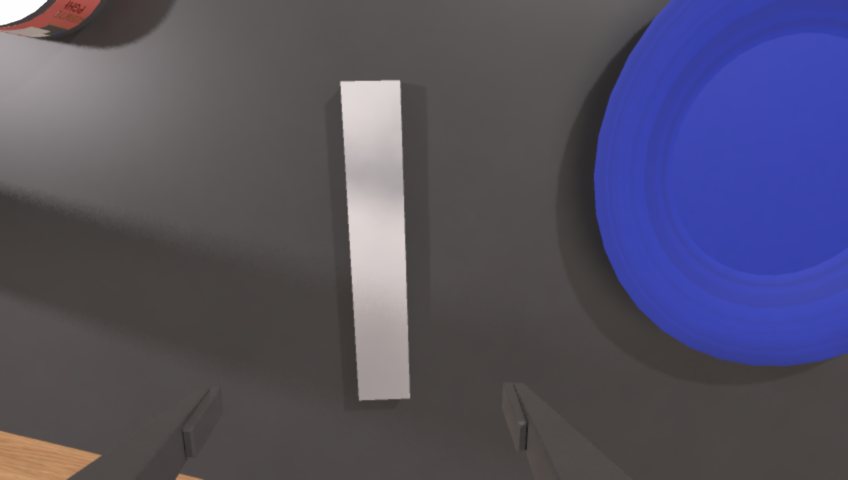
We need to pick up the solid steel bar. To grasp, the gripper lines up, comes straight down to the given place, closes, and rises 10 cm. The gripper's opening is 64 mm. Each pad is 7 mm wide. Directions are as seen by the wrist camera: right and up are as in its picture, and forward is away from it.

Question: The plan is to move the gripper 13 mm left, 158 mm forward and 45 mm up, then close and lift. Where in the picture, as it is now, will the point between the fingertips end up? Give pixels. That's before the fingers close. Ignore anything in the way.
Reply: (374, 224)

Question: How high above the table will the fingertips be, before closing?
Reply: 5 mm

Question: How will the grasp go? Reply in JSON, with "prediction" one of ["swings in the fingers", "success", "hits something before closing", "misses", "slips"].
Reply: {"prediction": "success"}
